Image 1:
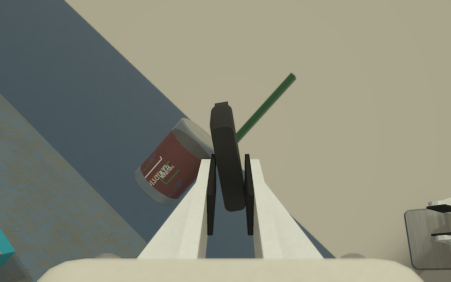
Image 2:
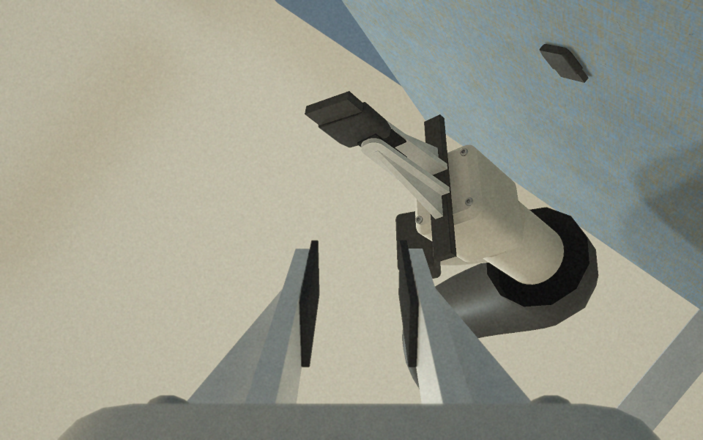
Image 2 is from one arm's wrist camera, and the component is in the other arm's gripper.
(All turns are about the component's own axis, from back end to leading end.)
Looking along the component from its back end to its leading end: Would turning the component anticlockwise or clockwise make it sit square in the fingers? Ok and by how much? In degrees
clockwise, 9.4°
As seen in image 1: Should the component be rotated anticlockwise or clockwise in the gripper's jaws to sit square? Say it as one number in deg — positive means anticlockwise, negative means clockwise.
-9.4
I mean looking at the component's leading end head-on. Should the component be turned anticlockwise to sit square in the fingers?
yes
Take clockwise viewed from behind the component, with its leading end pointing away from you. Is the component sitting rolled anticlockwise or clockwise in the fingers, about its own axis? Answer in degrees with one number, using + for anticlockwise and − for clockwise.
9.4
